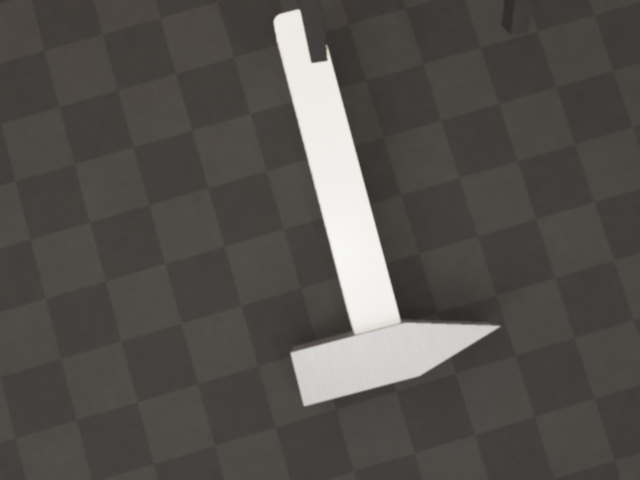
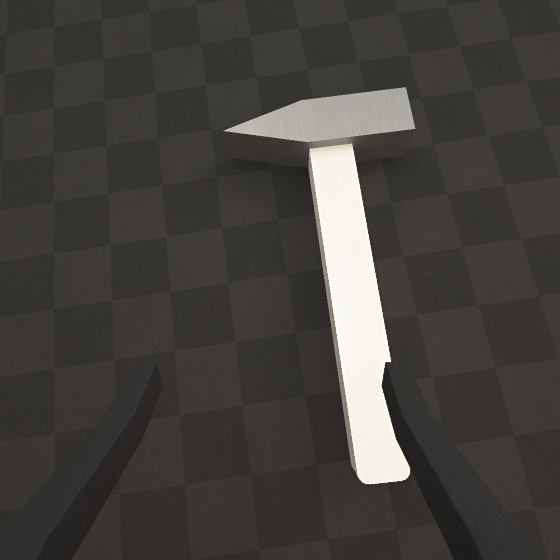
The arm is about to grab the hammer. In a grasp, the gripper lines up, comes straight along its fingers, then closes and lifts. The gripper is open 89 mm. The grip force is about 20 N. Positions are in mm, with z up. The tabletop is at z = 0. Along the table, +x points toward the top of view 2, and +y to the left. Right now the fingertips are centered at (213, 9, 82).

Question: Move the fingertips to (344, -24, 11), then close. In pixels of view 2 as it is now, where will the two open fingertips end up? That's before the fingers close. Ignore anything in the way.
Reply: (261, 169) and (396, 165)

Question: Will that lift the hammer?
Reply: Yes

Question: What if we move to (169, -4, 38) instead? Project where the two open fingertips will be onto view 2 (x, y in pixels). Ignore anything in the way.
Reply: (210, 466) and (395, 467)

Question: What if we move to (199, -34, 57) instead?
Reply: (270, 405) and (470, 405)

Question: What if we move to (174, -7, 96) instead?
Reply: (185, 494) and (451, 497)

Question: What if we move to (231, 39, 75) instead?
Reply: (100, 331) and (306, 329)

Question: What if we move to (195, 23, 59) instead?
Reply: (143, 414) and (342, 414)

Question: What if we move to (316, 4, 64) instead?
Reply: (197, 167) and (372, 163)

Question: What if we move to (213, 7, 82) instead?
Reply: (164, 375) and (388, 374)
